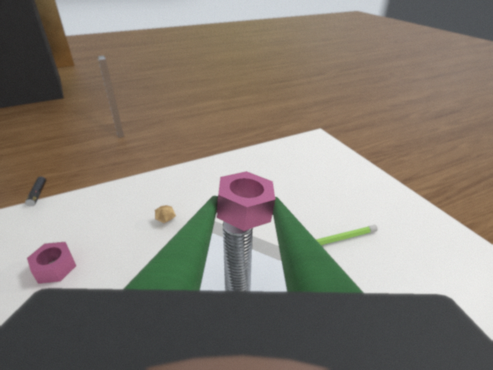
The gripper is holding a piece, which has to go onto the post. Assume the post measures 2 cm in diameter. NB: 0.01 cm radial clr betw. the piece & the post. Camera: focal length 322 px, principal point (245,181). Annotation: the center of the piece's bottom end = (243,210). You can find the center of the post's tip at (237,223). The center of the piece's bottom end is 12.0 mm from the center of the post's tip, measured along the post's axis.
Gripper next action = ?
Swing the piece's top 5° left and 4° closer to the camera, pivoting on its bottom. Shift the piece 3.7 mm left and 1.6 mm farther from the camera. Then push it straight on.
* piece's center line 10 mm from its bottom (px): (245,197)
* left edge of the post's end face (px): (223,223)
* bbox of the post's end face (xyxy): [223, 213, 252, 233]
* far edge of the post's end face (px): (237,213)
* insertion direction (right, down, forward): [-0.01, 0.80, 0.60]
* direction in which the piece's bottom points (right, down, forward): [-0.10, 0.83, 0.54]
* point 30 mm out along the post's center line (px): (237,185)
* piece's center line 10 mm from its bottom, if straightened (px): (244,198)
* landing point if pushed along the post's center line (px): (243,224)
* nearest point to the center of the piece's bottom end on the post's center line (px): (237,208)
